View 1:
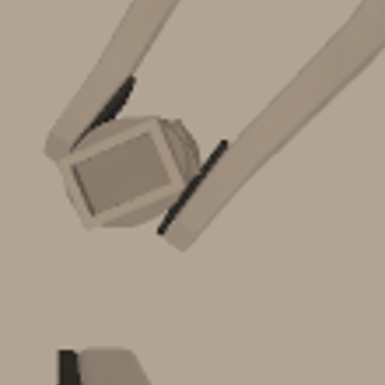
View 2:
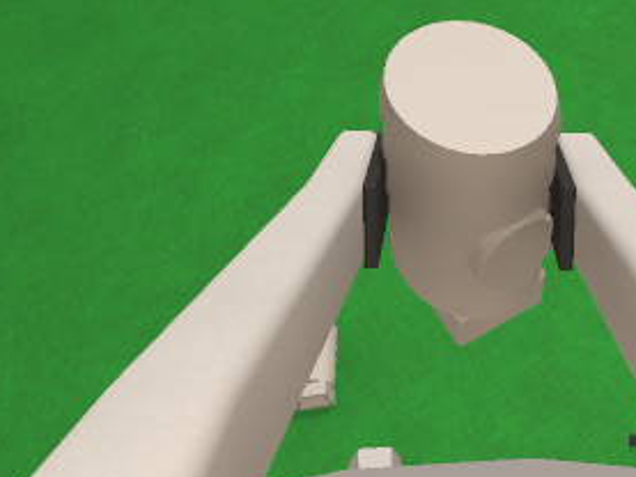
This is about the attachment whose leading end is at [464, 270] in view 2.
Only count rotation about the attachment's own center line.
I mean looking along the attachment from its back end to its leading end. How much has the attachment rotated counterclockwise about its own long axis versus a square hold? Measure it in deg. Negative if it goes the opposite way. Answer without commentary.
31.9

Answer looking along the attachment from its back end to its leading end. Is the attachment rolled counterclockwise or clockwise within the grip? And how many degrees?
31.9 deg counterclockwise

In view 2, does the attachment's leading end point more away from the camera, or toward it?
away
